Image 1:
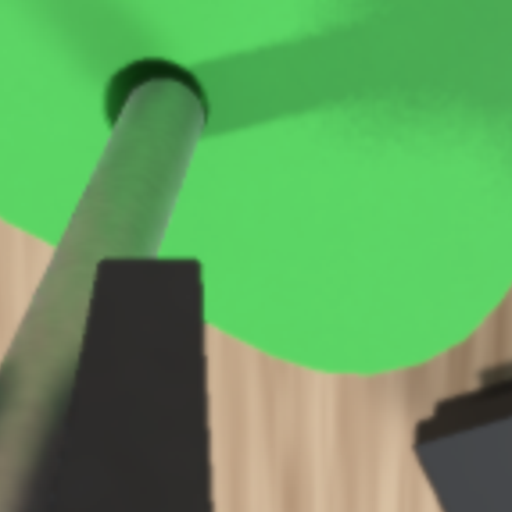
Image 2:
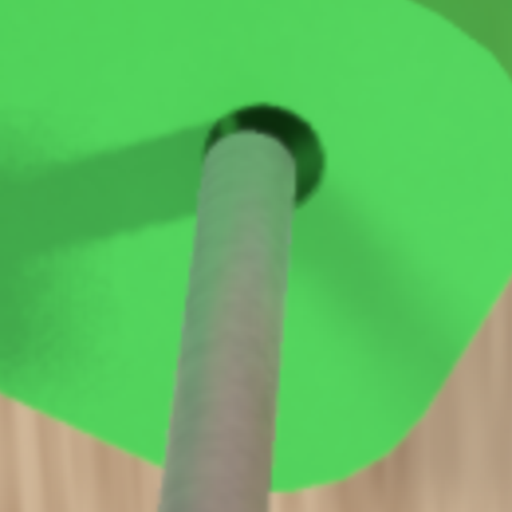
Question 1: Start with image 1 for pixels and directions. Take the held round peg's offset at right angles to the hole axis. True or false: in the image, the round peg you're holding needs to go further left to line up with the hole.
True
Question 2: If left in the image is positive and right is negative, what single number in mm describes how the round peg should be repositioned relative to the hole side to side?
+0.7 mm
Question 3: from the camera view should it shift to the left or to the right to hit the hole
to the left
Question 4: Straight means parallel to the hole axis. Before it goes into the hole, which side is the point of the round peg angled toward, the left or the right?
It's angled toward the right.
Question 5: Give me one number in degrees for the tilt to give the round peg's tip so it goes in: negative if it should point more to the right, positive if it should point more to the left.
+3°
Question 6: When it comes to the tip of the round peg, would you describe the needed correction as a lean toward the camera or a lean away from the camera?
Toward
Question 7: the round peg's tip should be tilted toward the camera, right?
yes
